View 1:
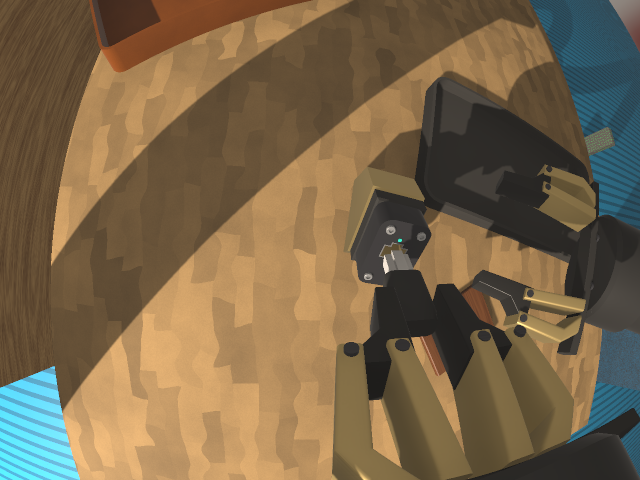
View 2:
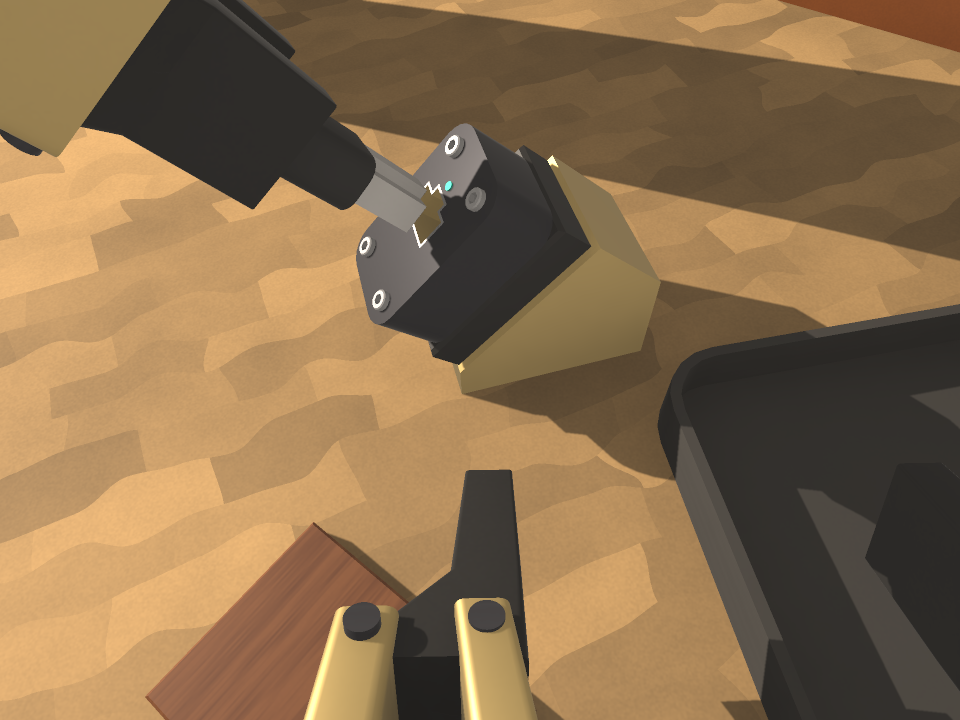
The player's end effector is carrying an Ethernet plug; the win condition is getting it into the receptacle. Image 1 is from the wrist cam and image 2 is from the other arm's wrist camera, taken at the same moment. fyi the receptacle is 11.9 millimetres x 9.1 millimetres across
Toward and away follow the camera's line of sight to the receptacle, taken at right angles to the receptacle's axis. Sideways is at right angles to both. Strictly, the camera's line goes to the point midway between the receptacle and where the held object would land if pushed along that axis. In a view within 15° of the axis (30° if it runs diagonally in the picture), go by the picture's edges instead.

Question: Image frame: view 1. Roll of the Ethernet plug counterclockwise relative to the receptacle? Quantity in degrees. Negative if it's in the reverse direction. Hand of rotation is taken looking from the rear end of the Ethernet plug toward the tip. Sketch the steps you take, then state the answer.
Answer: Across its tip, its midline runs from [383, 259] to [406, 258]
Matched to the receptacle, that would run from [384, 257] to [405, 261]
So it's rolled about 14° counterclockwise
Answer: 14
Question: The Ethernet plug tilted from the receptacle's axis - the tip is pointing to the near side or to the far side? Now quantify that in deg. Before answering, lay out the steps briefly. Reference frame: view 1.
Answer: If it were straight, the Ethernet plug would be seen about 44° from end-on
It's seen about 40° from end-on
Its rear end leans 44 - 40 = 4° to the near side, so its tip points to the far side
Answer: far side, 4°
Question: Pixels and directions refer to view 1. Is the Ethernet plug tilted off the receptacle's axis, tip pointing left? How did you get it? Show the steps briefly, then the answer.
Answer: Tip at [395, 259]
30 mm back along its center line: [409, 302]
If it were straight, that would be at [407, 306]
The difference has a component of 3.0 px right
At about 2.38 px/mm, that's 3.0 / 2.38 = 1.3 mm
Its rear end leans asin(1.3 / 30) = 2° that way, so its tip points left
Answer: yes
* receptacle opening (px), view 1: [393, 252]
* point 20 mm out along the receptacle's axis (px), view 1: [401, 281]
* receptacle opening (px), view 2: [424, 214]
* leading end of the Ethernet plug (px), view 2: [407, 206]
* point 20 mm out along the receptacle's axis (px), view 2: [344, 176]
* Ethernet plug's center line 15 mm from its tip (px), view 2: [349, 171]
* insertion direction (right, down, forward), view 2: [0.71, 0.23, 0.66]
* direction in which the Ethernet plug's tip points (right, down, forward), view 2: [0.66, 0.28, 0.70]
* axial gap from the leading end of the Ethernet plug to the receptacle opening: 4.6 mm
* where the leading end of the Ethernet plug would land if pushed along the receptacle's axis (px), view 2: [424, 214]
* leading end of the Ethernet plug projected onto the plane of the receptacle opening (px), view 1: [393, 252]
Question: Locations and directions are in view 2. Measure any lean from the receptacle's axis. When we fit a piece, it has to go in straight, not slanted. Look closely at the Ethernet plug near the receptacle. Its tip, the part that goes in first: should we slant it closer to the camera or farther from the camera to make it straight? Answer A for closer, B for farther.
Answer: A
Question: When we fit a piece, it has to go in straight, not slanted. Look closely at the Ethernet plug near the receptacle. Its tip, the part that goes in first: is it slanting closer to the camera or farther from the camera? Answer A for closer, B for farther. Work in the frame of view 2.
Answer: B
